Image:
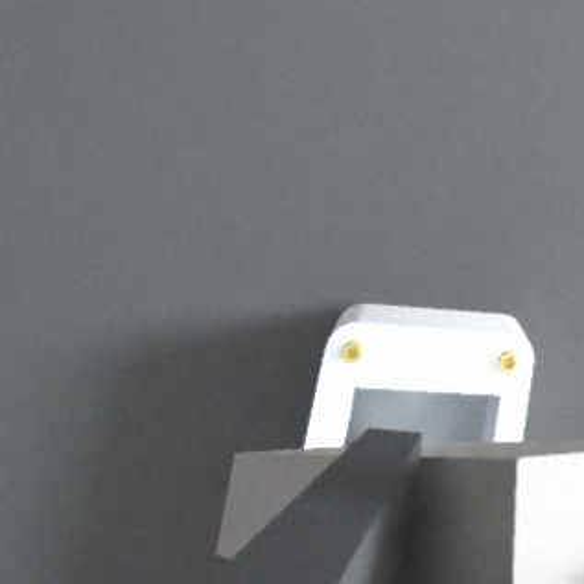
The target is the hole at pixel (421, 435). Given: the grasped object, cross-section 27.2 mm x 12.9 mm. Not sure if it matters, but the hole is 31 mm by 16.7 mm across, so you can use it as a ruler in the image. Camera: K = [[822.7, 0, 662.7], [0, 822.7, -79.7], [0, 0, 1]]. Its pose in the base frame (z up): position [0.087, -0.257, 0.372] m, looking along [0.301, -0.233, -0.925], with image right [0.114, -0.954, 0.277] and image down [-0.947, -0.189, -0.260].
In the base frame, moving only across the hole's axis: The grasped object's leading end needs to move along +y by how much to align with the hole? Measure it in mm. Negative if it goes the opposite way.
-17.4
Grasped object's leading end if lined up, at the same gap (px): (422, 505)

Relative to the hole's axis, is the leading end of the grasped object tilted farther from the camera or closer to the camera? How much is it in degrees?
Farther, 16°

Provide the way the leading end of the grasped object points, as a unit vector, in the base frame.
[-0.27, 0.33, -0.90]
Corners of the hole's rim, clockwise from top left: (353, 386), (501, 395), (487, 483), (334, 478)
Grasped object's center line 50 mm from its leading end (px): (441, 509)
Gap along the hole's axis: 36.9 mm
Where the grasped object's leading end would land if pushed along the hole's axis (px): (335, 425)

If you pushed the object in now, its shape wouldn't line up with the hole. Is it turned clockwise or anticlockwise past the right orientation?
It's turned anticlockwise past it.

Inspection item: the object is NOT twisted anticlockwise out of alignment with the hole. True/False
False

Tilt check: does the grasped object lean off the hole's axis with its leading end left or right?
Left
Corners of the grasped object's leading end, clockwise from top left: (234, 453), (400, 442), (391, 532), (216, 554)

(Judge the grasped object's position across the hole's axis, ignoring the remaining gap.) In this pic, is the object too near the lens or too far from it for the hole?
Too near

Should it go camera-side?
No.
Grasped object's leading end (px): (315, 493)
